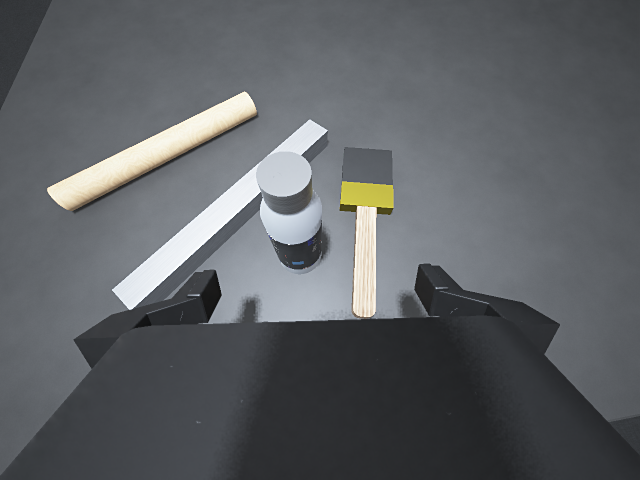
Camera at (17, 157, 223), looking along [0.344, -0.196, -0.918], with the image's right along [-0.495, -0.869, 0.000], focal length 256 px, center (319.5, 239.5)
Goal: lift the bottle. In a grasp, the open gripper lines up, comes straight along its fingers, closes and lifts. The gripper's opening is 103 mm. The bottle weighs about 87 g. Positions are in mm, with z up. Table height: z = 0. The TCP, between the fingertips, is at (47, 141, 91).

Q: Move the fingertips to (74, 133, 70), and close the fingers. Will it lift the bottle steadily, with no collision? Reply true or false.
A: false

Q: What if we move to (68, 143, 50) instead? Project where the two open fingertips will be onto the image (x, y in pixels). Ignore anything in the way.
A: (227, 271) and (375, 267)

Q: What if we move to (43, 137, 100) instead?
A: (223, 280) and (434, 274)

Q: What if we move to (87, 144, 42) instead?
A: (220, 254) and (357, 251)

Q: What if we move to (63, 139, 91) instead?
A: (212, 255) and (401, 250)
